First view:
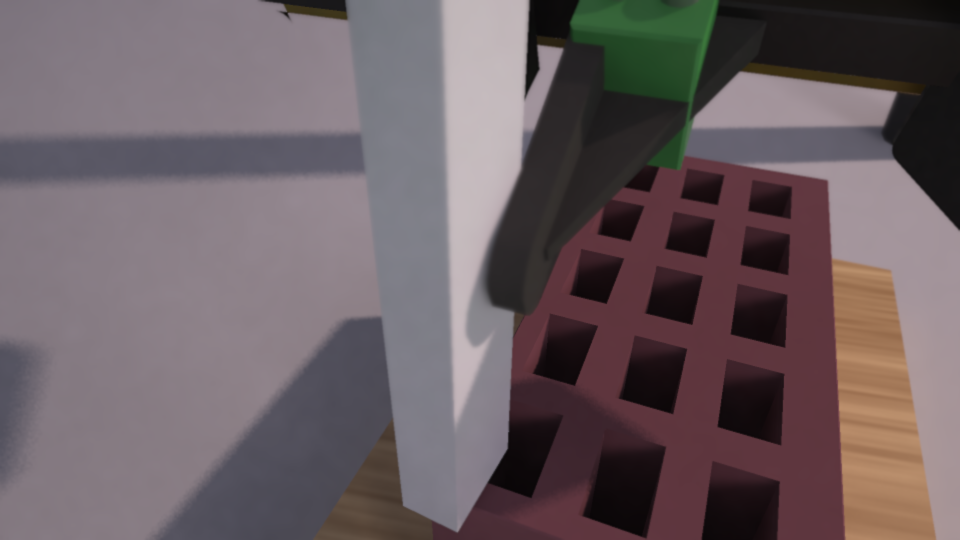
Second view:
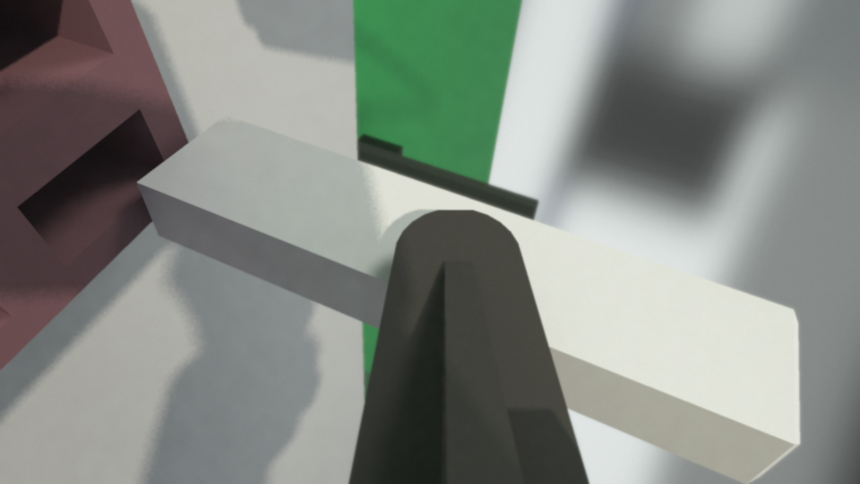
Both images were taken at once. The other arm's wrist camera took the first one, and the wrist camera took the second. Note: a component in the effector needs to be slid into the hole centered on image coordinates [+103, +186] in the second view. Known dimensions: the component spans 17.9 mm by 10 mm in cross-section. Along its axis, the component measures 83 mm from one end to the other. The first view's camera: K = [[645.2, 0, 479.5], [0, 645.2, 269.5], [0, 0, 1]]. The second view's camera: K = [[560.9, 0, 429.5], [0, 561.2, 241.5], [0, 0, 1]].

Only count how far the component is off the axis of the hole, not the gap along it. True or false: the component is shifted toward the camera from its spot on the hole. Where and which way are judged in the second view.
False
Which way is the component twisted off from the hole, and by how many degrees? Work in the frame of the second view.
Clockwise, 5°
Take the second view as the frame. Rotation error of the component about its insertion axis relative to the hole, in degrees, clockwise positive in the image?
+5
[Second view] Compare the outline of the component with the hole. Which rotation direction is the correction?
Counterclockwise
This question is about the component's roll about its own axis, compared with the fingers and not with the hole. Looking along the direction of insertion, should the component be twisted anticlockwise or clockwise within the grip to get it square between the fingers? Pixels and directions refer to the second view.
anticlockwise
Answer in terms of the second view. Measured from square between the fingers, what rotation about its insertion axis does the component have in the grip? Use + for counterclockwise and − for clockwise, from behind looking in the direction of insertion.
-5°
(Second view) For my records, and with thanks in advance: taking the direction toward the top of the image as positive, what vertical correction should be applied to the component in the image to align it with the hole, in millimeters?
-6.0 mm
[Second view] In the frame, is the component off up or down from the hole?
up
